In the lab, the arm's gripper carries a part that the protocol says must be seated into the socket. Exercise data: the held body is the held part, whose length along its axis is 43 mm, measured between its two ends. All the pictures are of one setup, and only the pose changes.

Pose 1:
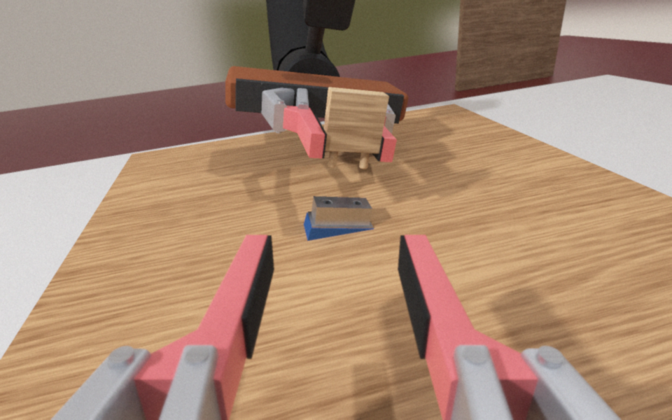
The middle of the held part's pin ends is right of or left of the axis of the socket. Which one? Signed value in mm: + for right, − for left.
0.1
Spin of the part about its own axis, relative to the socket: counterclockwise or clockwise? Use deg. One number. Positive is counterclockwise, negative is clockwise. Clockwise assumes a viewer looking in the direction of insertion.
0.0
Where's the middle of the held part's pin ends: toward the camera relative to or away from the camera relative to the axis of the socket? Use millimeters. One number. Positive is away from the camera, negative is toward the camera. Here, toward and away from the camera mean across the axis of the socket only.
-0.2
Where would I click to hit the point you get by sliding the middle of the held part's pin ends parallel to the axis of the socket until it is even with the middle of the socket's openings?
(342,202)
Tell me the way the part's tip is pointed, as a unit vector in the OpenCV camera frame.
[-0.12, 0.89, 0.44]

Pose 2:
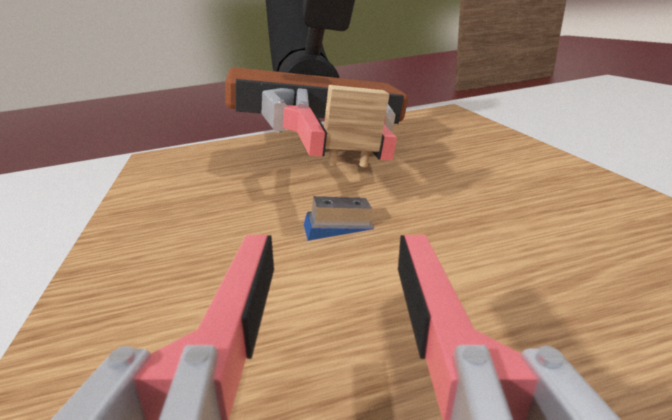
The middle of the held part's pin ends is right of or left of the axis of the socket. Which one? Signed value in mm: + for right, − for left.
0.0
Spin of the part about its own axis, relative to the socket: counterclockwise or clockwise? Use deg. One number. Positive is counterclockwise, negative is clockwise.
0.0
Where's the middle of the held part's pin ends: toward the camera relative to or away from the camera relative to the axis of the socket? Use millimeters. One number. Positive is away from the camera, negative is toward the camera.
0.0
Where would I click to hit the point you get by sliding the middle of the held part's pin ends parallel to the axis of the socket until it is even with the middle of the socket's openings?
(342,202)
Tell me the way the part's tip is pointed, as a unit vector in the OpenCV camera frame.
[-0.12, 0.89, 0.44]

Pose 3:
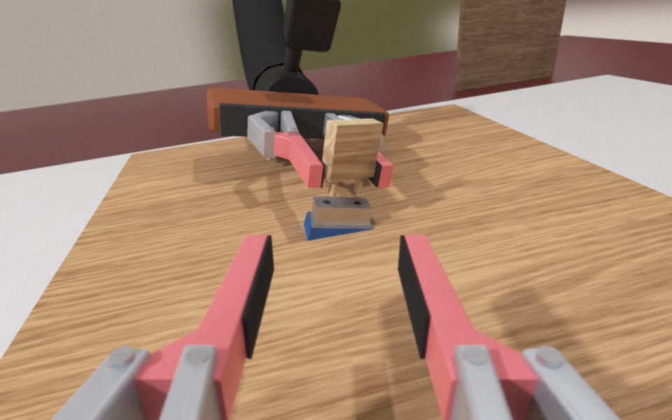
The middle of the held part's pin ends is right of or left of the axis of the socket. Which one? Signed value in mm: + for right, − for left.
0.8
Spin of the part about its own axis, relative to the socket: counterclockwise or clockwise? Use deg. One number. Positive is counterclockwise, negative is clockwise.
22.7
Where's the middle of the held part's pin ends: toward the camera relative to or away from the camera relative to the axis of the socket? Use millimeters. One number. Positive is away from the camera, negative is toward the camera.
-3.6
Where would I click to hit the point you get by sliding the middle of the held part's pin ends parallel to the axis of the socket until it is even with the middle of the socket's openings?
(343,205)
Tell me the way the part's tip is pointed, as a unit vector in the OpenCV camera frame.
[-0.12, 0.89, 0.44]

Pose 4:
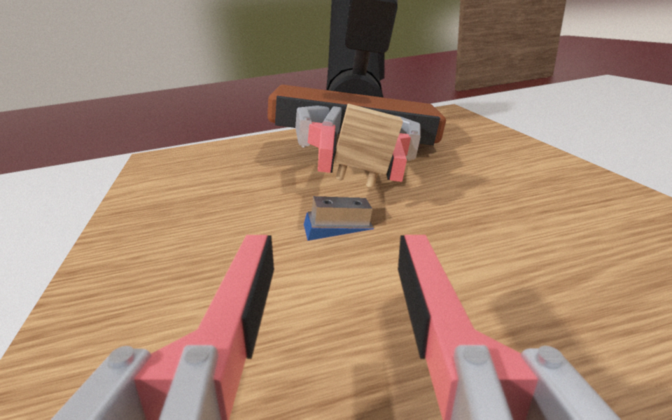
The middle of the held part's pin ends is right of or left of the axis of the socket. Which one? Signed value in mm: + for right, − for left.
5.4
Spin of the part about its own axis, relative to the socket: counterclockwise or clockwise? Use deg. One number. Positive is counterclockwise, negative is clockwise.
-12.4
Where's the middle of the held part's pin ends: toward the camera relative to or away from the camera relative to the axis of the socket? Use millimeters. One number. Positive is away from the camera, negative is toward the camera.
2.0
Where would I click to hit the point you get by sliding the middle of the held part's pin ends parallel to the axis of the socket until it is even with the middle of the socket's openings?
(351,202)
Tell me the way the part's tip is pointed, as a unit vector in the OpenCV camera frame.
[-0.24, 0.88, 0.40]

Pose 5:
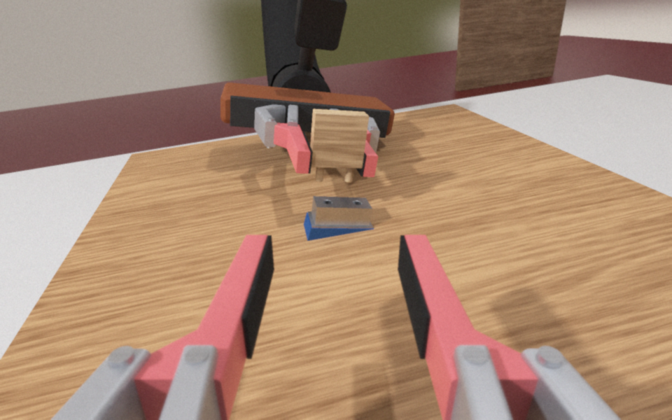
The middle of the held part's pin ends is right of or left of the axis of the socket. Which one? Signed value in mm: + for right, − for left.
-7.1
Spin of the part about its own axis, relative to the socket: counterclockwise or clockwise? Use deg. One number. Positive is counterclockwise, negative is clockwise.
0.0
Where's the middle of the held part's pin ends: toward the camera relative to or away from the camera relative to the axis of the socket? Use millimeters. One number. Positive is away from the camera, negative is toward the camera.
11.3
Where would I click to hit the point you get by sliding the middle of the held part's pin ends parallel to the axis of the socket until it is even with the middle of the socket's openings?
(332,193)
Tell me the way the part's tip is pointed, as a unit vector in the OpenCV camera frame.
[-0.10, 0.89, 0.45]

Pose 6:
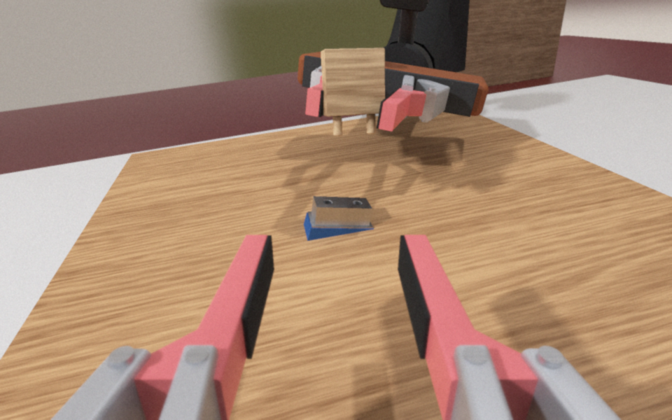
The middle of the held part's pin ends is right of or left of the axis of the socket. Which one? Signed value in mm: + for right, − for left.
1.3
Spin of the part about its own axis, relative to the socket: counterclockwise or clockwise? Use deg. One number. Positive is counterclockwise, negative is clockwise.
1.1
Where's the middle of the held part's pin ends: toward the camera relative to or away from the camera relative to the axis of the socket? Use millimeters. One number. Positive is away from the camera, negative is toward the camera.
-6.2
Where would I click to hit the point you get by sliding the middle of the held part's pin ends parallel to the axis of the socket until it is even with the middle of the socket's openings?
(344,207)
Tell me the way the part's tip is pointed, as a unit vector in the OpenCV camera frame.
[0.04, 0.96, 0.28]

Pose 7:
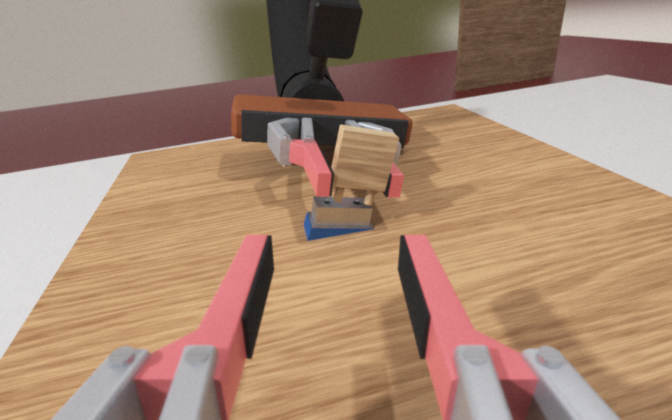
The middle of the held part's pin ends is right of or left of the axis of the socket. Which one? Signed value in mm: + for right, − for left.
6.0
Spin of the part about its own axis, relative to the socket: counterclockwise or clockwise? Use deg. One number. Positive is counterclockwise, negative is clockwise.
0.0
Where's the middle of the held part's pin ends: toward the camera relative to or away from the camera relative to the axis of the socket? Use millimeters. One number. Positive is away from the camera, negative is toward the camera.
-7.9
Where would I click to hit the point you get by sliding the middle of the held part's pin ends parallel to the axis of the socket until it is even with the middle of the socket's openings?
(351,209)
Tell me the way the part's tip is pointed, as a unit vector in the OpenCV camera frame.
[-0.20, 0.88, 0.42]

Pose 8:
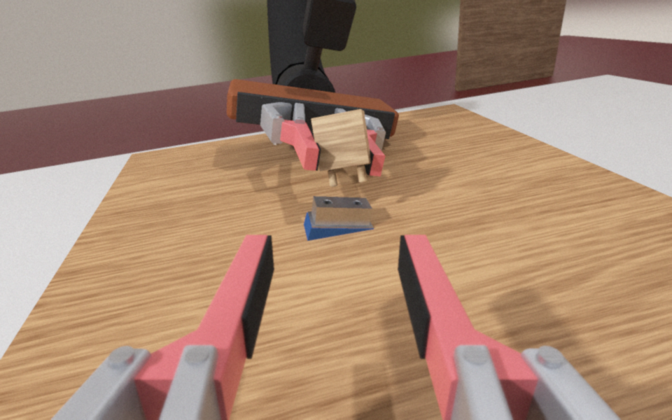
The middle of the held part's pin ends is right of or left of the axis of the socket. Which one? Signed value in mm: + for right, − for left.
1.9
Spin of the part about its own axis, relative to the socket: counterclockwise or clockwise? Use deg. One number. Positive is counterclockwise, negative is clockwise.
-24.8
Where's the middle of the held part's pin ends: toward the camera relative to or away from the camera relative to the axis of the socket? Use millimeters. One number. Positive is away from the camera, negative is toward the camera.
10.1
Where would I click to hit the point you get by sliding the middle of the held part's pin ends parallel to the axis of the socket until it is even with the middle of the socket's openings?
(346,196)
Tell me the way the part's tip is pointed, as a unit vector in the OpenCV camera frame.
[0.16, 0.98, 0.12]
